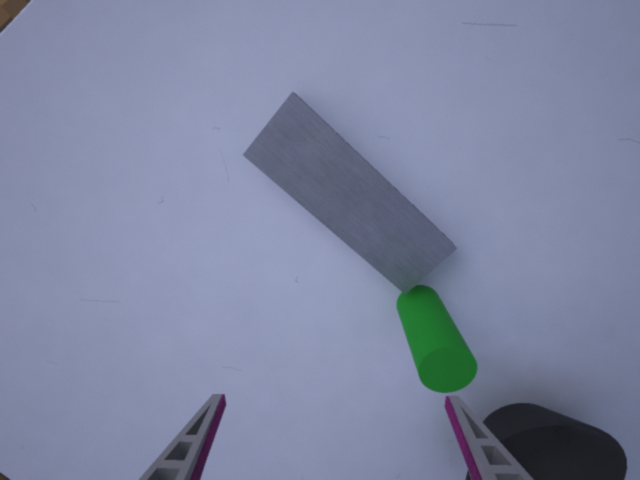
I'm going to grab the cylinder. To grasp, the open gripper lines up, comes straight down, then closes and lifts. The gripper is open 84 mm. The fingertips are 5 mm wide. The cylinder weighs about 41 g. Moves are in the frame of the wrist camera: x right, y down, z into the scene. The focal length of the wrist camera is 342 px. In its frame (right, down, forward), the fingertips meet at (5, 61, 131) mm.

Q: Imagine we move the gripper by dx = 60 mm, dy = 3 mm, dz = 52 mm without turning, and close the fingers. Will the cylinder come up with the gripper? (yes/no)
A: yes
